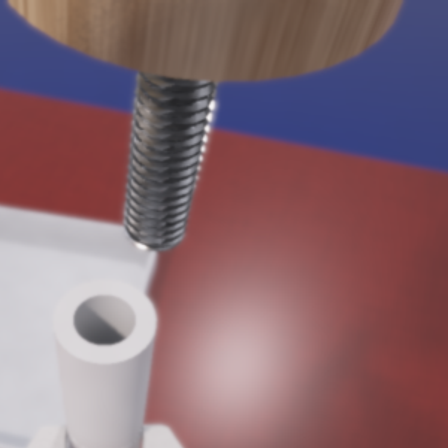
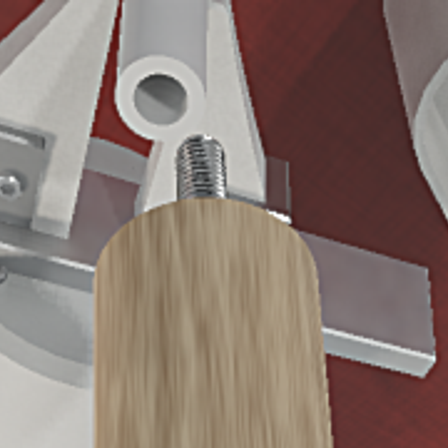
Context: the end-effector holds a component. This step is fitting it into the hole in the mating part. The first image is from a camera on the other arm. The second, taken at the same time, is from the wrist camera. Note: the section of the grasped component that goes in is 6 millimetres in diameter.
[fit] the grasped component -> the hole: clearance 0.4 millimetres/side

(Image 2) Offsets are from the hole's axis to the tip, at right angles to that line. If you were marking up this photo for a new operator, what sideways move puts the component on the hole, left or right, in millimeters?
Left, 5.0 mm
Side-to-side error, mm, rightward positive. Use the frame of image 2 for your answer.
5.0 mm
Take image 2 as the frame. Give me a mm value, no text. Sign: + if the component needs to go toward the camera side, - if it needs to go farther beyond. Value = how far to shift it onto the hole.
-1.1
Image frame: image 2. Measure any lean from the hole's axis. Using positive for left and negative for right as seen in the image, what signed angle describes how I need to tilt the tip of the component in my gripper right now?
-2.6°
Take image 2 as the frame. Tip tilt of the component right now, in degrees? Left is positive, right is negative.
+2.6°
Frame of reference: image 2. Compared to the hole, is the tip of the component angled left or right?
Left.
